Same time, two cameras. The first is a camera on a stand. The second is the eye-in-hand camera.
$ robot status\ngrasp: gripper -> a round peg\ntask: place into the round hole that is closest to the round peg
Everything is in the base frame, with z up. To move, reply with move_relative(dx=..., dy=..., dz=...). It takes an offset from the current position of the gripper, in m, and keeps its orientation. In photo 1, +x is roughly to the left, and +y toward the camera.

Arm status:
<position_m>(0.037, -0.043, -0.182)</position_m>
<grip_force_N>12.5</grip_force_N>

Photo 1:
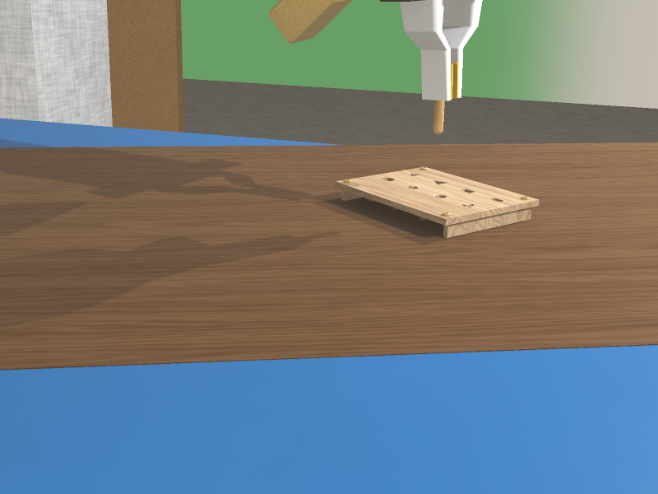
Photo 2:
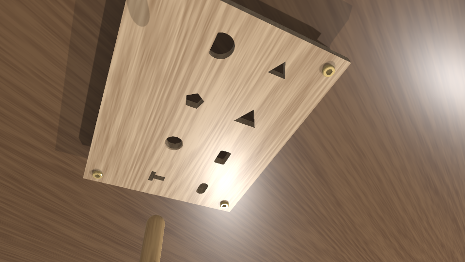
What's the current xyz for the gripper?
(0.037, -0.043, -0.182)

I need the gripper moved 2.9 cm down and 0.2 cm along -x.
move_relative(dx=-0.002, dy=0.000, dz=-0.029)

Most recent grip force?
12.5 N
